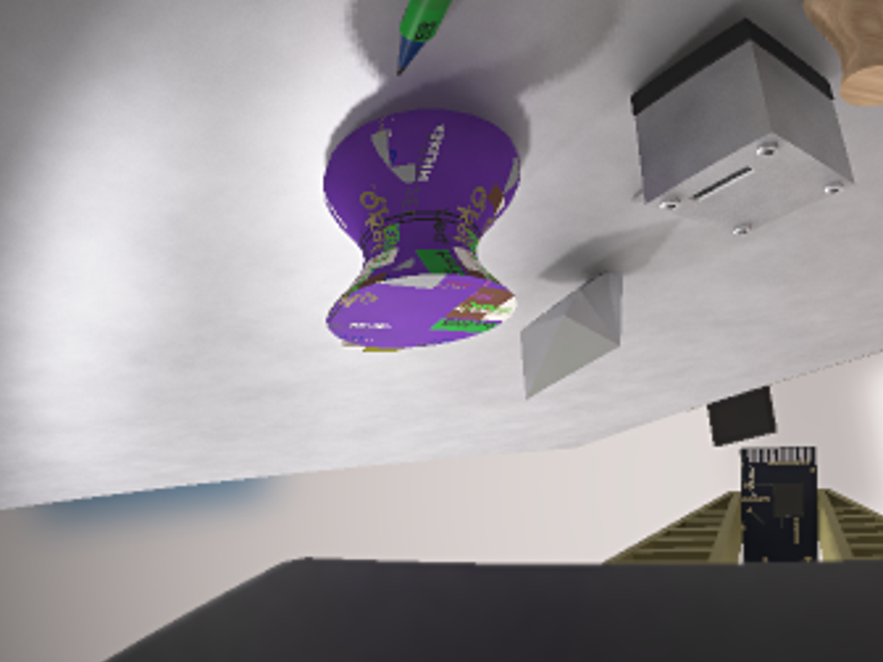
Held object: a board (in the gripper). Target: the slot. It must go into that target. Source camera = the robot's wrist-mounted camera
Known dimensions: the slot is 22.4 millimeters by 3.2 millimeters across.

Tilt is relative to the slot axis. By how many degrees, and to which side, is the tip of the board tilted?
8° to the right

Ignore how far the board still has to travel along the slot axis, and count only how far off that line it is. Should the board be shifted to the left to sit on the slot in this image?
Yes

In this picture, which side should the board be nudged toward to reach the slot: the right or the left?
It should be nudged toward the left.

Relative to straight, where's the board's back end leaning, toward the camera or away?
It's leaning toward the camera.

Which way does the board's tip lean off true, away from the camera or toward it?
Away
